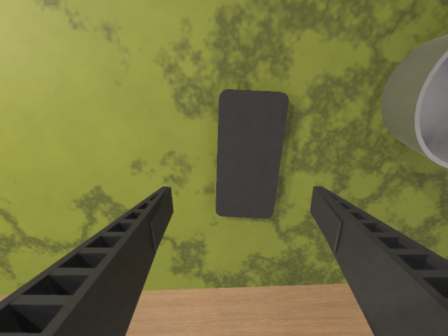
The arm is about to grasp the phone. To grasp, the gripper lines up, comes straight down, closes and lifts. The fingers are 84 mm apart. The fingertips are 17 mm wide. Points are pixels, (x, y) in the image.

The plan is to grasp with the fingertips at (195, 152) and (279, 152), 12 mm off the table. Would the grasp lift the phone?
No.
